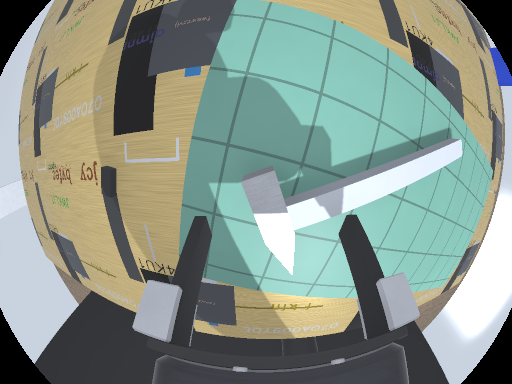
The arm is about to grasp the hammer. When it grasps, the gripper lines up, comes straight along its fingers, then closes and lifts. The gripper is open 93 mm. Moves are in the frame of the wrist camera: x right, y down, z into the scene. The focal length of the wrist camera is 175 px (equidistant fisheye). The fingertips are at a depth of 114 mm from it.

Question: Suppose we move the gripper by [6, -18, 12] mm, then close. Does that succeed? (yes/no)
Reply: no

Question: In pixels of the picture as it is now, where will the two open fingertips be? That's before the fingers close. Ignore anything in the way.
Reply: [221, 199] and [342, 198]

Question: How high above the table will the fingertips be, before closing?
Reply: 13 mm

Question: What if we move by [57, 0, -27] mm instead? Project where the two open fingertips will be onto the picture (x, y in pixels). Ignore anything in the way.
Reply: [303, 236] and [419, 224]

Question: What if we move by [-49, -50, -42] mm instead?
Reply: [113, 145] and [284, 128]

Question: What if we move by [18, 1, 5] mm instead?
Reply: [236, 227] and [359, 223]

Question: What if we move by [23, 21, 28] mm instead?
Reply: [245, 244] and [347, 240]

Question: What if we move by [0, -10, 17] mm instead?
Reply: [214, 208] and [332, 207]
